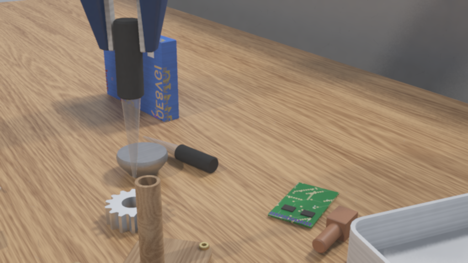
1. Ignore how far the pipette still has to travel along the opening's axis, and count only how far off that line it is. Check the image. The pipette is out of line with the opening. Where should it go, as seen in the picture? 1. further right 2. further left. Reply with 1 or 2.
1
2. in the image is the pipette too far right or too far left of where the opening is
too far left
